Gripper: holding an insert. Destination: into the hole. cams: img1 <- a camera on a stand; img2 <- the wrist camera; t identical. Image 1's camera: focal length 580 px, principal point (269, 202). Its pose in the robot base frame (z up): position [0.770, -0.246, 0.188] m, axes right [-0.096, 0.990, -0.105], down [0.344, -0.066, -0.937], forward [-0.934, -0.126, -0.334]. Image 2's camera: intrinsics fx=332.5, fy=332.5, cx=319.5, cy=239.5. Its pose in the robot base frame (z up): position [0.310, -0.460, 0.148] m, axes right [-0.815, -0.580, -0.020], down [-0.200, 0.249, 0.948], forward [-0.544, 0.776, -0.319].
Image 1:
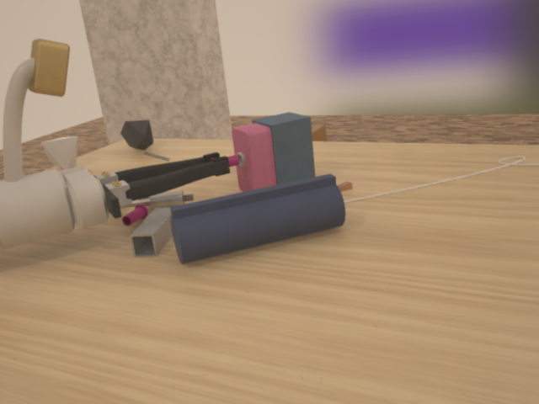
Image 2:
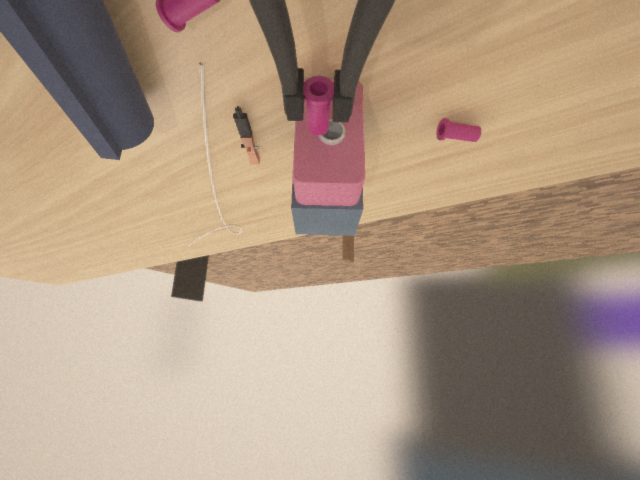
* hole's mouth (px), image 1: (239, 159)
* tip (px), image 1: (237, 159)
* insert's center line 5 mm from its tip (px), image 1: (232, 160)
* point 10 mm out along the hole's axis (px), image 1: (230, 162)
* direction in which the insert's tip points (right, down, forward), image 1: [0.87, -0.25, 0.43]
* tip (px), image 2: (318, 126)
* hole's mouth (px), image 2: (331, 130)
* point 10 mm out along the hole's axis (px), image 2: (332, 117)
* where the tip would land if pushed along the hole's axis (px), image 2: (318, 134)
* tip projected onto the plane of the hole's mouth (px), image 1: (242, 158)

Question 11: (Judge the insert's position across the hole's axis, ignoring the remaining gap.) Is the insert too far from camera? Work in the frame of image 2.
No
